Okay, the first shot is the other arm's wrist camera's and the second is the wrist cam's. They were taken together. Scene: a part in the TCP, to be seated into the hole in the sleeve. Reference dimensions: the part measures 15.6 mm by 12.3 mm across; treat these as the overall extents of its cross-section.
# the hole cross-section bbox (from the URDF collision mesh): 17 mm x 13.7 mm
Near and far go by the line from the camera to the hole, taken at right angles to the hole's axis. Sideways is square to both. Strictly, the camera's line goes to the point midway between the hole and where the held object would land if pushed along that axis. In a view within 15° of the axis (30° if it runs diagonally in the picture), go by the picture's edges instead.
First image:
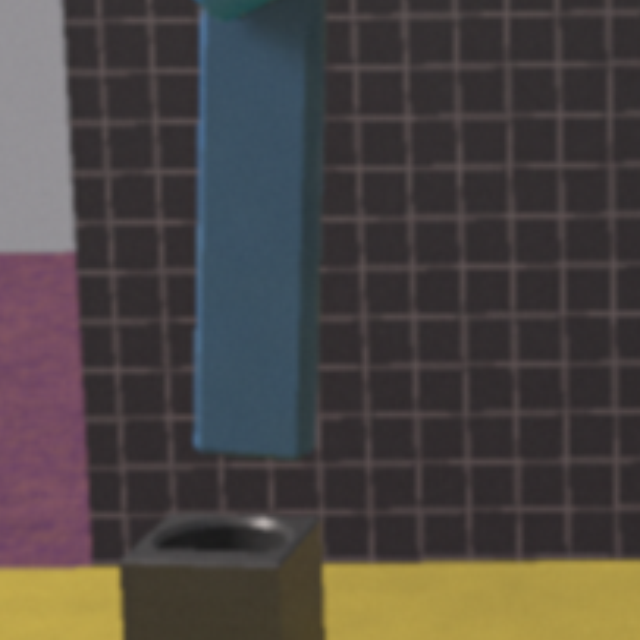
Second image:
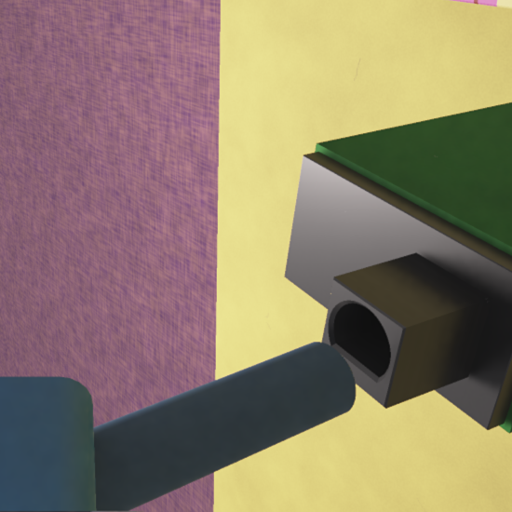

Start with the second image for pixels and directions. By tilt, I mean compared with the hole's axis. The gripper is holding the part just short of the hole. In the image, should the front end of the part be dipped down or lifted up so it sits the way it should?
down
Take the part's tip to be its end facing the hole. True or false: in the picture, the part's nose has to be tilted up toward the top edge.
False
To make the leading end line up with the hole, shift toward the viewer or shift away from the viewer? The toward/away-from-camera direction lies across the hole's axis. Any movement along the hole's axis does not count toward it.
Away
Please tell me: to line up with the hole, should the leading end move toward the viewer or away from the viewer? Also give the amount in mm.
Away, 3 mm
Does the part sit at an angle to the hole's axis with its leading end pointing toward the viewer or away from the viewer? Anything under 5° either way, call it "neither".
neither
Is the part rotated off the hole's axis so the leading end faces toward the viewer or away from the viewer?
Away
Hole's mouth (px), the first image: (222, 537)
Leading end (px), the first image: (255, 449)
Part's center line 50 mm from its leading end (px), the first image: (263, 64)
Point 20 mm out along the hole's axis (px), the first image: (215, 388)
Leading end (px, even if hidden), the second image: (329, 376)
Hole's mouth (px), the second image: (358, 342)
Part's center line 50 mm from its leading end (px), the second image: (126, 462)
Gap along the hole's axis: 12 mm
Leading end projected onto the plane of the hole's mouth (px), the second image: (374, 360)
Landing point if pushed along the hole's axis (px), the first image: (259, 541)
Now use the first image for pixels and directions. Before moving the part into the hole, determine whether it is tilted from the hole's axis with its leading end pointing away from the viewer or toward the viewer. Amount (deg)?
Away, 1°
